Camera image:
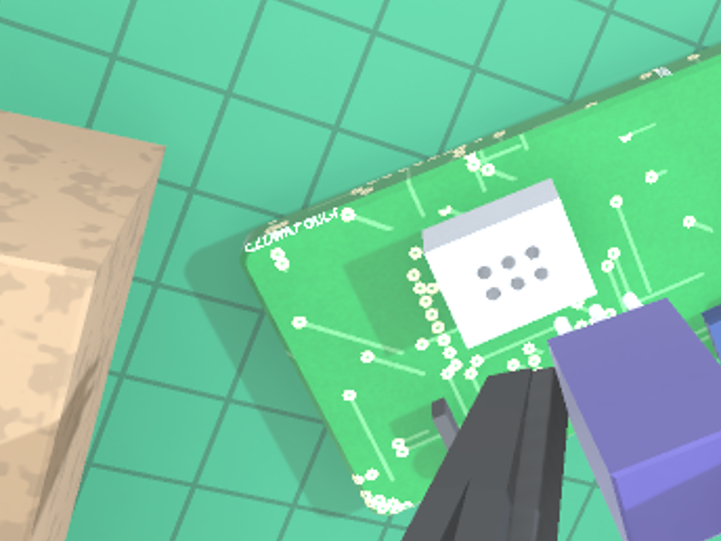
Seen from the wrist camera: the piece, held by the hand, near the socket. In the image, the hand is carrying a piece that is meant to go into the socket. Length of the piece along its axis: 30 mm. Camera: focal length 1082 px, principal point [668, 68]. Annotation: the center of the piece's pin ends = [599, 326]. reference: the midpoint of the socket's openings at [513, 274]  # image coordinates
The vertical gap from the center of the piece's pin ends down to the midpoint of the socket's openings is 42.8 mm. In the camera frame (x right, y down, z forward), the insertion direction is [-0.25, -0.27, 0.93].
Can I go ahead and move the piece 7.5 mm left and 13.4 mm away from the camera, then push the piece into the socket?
No. Tilt the piece's rear end 4° left and 4° away from the camera, pivoting on its tip. Roll it 7° counterclockwise, as seen from its rear end. Then make that move, and push it straight in.

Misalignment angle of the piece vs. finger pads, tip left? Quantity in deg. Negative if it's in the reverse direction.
18

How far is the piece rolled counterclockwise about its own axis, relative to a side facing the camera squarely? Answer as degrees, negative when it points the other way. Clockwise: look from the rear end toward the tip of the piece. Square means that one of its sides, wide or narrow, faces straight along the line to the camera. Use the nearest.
-14
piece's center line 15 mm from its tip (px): [642, 398]
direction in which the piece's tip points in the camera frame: [-0.30, -0.18, 0.94]
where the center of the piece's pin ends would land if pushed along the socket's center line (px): [539, 170]
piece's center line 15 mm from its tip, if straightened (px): [633, 414]
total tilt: 6°
